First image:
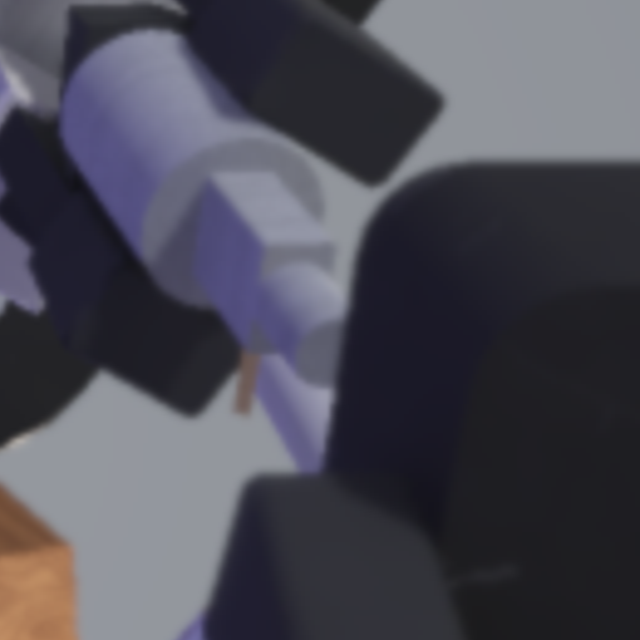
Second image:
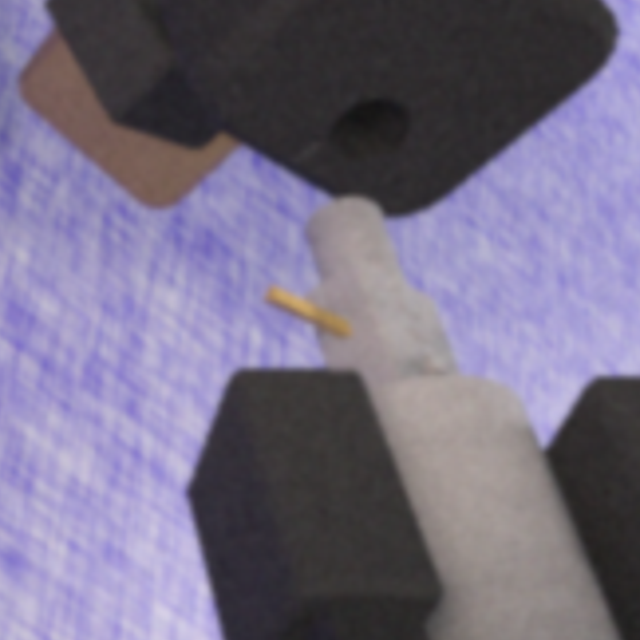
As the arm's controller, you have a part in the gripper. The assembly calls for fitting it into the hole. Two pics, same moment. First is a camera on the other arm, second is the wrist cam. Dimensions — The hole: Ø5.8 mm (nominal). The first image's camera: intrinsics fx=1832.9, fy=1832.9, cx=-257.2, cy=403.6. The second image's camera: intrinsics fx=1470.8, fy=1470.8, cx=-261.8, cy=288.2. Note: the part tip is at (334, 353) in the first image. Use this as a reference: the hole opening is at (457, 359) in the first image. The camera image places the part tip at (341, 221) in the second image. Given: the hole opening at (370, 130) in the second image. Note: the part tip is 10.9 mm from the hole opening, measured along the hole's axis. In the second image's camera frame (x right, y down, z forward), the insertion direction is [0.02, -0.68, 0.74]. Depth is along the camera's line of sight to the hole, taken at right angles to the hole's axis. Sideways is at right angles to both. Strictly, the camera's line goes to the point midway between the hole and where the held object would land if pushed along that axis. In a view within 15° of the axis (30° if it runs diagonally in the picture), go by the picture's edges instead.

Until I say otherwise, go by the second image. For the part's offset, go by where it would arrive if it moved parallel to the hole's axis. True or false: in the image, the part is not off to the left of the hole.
False
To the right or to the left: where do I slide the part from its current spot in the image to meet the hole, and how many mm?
To the right, 4.3 mm
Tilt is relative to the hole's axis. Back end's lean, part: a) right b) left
b
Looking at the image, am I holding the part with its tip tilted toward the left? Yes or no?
No
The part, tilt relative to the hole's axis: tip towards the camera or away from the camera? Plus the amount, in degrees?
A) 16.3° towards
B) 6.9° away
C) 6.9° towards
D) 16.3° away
C
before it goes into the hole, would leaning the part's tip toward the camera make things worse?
yes
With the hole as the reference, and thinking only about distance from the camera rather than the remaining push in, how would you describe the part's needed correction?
Further from the camera
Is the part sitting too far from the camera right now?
No
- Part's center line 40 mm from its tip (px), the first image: (136, 103)
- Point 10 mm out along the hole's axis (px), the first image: (396, 286)
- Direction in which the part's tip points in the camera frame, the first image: [0.11, 0.51, -0.86]
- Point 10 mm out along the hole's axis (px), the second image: (413, 216)
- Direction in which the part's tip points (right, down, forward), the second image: [0.00, -0.77, 0.64]
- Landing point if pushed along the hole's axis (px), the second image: (300, 127)
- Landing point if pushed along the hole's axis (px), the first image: (393, 437)
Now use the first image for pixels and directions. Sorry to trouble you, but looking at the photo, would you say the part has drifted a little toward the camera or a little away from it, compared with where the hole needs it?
away
